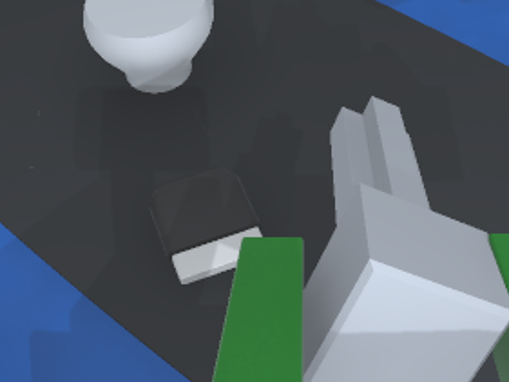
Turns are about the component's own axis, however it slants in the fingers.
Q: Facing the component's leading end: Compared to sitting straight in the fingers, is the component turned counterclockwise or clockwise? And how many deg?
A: Counterclockwise, 24 deg

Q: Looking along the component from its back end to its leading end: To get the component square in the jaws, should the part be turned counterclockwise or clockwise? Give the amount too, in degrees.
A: Counterclockwise, 24 deg

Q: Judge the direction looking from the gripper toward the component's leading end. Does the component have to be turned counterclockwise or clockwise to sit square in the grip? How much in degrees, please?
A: Counterclockwise, 24 deg

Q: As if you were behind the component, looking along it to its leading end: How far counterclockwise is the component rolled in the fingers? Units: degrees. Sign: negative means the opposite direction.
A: -24
